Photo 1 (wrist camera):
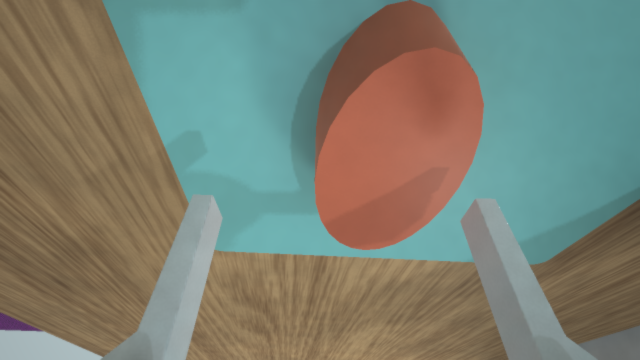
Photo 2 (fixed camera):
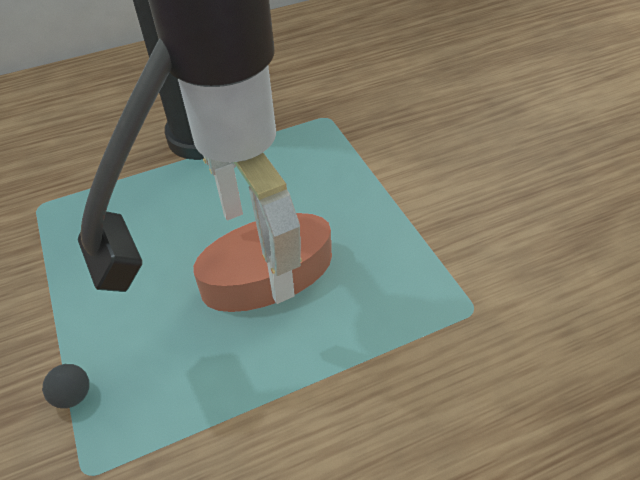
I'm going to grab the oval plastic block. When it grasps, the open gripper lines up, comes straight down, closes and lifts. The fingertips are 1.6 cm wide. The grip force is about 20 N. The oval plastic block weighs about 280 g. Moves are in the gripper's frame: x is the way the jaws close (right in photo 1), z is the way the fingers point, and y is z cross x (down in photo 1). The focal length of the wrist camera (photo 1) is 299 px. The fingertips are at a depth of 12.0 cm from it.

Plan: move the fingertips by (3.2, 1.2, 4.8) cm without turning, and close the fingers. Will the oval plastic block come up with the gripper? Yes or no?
Yes

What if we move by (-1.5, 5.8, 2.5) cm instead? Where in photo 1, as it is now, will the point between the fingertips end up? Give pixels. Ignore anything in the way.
(309, 230)

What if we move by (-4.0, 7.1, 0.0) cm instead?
(265, 278)

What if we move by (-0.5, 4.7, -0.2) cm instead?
(326, 264)

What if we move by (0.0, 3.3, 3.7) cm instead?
(335, 188)

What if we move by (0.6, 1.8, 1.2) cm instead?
(352, 210)

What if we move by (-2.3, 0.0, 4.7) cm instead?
(293, 131)

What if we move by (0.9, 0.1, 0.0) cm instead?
(364, 211)

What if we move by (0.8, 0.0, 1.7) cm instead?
(360, 177)
